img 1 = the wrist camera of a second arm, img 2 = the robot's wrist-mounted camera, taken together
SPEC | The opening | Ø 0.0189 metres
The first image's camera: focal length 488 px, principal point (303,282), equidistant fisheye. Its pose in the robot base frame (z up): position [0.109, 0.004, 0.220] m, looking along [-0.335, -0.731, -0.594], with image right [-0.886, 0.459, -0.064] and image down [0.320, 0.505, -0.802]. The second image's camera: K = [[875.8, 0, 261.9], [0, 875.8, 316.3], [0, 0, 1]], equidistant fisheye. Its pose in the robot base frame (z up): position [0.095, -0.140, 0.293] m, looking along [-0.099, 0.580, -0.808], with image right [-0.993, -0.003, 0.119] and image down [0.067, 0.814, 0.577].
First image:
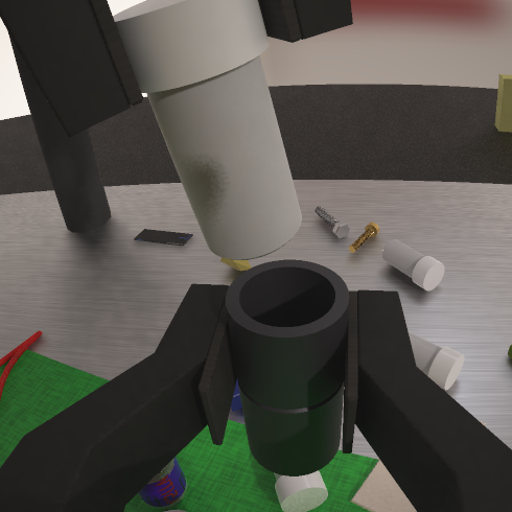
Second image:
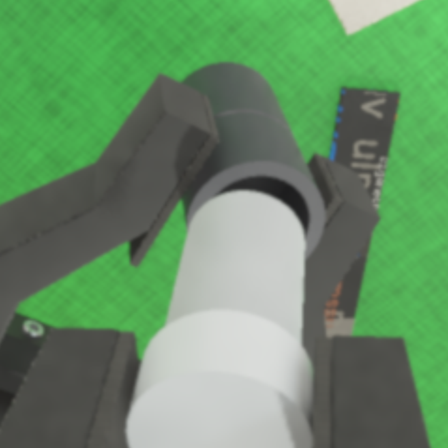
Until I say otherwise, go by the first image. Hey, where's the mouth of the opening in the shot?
(287,294)
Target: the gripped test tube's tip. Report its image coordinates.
(254,230)
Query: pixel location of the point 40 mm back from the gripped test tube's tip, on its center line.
(186,21)
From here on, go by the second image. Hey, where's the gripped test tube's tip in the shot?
(246,239)
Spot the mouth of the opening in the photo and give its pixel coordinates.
(256,223)
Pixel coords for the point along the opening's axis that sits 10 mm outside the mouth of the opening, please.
(265,254)
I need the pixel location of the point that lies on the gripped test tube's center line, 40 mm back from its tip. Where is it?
(222,416)
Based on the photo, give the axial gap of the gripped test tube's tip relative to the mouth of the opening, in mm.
13 mm
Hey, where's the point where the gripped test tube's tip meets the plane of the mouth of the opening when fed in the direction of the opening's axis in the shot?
(235,199)
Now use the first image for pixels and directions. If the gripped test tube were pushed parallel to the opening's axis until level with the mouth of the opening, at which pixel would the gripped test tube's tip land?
(259,286)
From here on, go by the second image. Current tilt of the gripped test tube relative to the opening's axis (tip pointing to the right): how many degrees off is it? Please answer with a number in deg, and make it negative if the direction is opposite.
12
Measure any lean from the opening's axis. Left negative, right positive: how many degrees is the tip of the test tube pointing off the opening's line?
12°
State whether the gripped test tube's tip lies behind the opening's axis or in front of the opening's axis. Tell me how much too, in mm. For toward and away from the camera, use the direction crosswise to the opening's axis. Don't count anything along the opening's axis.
In front, 6 mm
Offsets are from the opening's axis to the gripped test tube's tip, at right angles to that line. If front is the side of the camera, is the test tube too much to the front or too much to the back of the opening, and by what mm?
Too much to the front, 6 mm.
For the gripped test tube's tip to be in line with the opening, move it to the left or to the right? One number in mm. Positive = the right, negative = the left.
2
